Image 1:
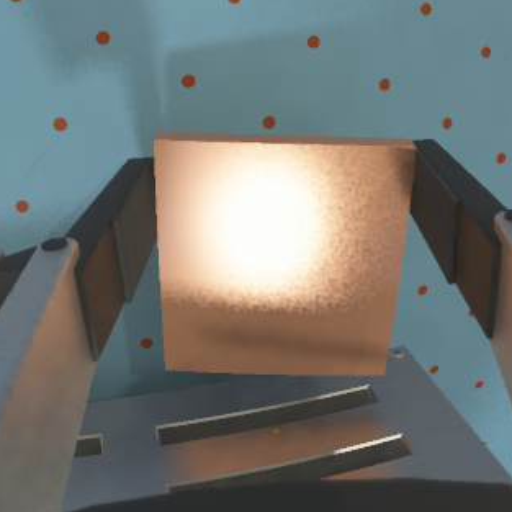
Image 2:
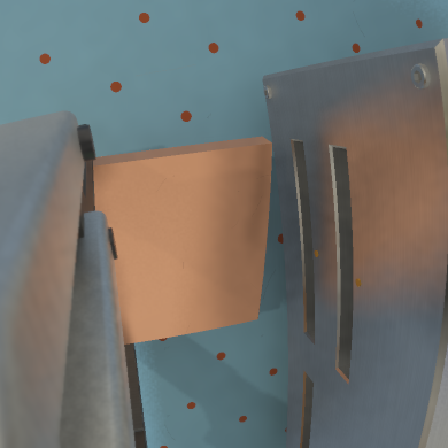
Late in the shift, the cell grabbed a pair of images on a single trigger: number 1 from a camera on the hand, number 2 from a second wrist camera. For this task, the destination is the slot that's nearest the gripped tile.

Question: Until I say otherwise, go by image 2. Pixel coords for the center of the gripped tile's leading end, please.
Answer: [262, 236]
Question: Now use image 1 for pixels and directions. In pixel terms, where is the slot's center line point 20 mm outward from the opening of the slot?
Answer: [266, 359]
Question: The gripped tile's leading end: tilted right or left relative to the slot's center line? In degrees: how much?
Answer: left, 4 degrees
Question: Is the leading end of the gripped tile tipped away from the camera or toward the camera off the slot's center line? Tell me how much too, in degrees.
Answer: away, 3 degrees
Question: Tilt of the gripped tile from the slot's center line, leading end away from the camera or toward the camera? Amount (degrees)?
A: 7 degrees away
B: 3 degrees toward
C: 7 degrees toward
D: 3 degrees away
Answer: D
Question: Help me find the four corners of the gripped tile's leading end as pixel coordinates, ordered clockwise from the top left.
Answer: [168, 357], [381, 362], [384, 375], [165, 370]
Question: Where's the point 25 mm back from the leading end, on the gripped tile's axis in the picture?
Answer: [279, 294]
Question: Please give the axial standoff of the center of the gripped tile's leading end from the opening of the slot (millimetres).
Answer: 11.5 mm
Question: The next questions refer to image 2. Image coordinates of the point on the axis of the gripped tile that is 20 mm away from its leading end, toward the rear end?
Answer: [200, 247]
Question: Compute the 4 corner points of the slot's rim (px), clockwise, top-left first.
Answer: [291, 141], [302, 142], [313, 342], [304, 332]
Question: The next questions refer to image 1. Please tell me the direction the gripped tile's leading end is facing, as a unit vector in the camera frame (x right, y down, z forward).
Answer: [-0.01, 0.93, 0.36]
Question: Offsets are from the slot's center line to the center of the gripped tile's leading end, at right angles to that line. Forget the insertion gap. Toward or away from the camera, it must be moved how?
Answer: Toward the camera
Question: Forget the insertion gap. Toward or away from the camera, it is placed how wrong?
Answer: Too far away from the camera
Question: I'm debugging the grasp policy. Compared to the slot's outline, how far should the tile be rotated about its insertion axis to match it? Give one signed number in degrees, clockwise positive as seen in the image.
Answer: -15°
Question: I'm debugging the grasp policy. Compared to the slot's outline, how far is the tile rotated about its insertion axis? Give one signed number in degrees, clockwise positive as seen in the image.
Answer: 15°
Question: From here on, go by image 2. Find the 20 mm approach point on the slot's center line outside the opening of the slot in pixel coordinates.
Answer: [244, 261]
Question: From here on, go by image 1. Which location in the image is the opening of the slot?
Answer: [269, 416]
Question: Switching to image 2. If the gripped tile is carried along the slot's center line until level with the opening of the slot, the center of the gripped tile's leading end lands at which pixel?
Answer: [296, 228]
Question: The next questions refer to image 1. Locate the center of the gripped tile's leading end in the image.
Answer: [275, 368]
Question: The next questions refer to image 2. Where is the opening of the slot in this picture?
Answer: [306, 246]
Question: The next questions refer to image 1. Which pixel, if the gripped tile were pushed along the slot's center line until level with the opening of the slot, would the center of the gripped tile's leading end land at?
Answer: [276, 399]
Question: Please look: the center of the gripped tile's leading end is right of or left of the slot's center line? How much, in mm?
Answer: right, 2.3 mm
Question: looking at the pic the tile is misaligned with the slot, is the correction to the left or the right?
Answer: to the left
